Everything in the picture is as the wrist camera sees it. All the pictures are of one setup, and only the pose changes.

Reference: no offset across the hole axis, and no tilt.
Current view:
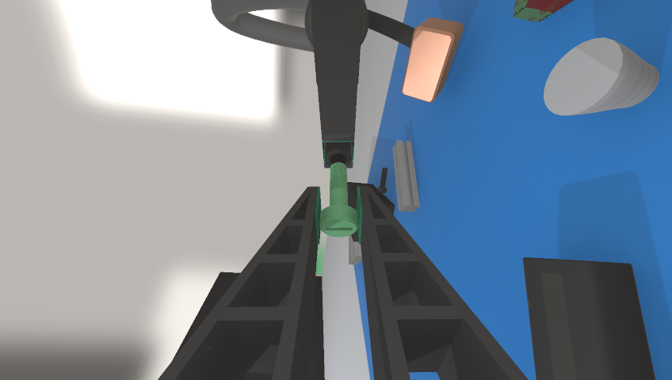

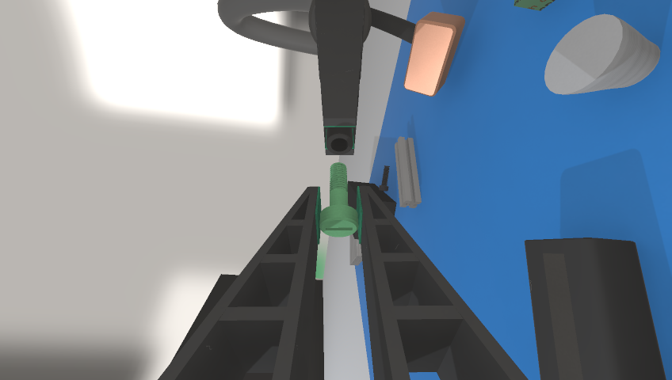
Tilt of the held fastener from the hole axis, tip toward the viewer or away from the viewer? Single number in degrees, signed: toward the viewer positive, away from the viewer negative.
1
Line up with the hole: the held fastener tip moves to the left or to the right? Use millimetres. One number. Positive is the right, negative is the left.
0.5

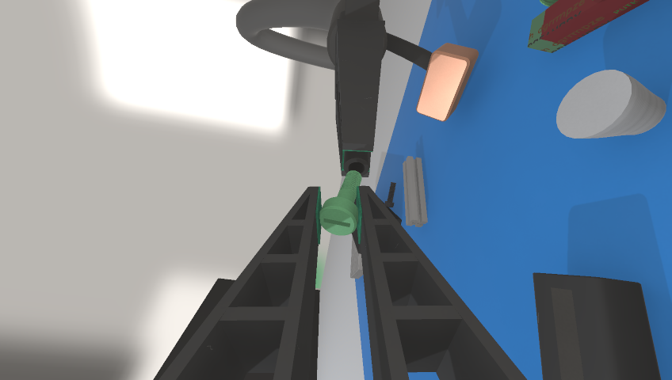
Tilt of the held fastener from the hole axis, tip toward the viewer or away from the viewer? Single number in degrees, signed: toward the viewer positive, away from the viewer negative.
-12
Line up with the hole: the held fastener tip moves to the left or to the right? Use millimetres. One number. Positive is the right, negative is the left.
1.1

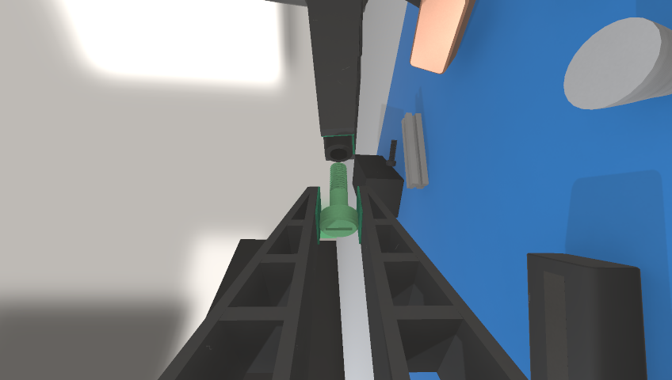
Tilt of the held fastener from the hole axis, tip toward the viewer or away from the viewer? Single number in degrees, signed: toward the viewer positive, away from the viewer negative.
-8
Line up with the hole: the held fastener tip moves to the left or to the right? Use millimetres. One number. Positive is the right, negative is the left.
0.3
